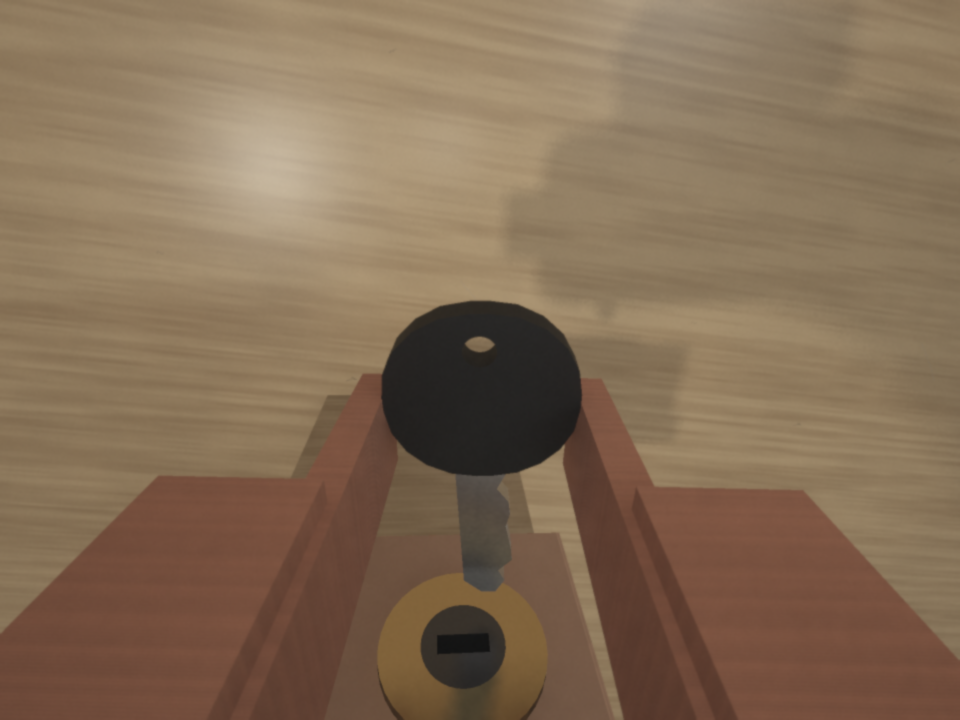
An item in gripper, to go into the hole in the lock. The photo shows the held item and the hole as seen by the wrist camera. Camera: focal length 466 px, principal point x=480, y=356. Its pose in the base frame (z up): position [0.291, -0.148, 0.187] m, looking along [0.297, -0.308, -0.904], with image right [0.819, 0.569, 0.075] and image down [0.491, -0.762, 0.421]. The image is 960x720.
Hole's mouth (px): x=463, y=643
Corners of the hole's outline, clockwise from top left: x=437, y=635, x=488, y=633, x=490, y=652, x=436, y=654
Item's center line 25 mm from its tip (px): x=484, y=476
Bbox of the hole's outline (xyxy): [436, 633, 490, 654]
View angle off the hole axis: 34°
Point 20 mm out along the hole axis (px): x=468, y=553
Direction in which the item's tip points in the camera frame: [0.03, 0.86, 0.52]
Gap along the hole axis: 6.7 mm
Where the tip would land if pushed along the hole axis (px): x=486, y=611
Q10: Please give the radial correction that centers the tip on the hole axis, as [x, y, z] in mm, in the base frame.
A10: [-3.6, -2.2, 5.6]
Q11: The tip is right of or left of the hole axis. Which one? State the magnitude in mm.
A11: Right, 3.5 mm
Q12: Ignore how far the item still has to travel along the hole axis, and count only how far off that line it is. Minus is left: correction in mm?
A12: -3.5 mm
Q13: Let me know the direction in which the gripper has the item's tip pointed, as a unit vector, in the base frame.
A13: [0.60, -0.79, -0.10]
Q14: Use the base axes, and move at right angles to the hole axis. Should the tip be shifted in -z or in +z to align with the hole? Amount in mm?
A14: +z, 5.6 mm
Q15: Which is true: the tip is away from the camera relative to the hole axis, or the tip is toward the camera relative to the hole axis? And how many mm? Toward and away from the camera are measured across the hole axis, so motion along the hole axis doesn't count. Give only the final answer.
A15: Away, 6.1 mm
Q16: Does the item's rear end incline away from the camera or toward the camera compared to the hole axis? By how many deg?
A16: Toward, 7°
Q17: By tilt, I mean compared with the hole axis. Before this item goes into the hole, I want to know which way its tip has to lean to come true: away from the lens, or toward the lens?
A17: Toward the lens
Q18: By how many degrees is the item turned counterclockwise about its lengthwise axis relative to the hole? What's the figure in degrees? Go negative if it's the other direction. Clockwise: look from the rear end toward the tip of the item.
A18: -5
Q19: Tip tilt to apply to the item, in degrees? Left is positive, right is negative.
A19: +4°
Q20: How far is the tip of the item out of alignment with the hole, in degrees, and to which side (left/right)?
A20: 4 degrees, right
